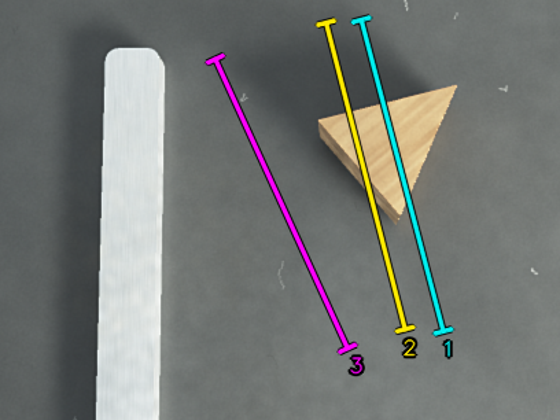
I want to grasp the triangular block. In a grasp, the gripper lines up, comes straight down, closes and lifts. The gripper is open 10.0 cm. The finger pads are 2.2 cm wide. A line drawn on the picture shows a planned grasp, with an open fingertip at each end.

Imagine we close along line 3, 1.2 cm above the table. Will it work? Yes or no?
No
